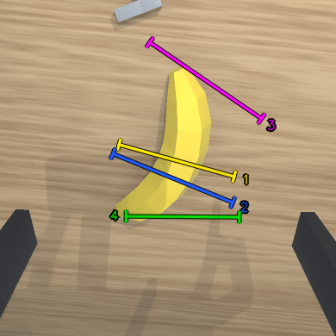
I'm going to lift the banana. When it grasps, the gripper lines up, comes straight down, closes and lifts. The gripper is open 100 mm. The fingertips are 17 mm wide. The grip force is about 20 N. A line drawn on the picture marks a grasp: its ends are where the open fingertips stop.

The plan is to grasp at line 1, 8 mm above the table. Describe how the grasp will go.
It's held firmly, and lifts cleanly.
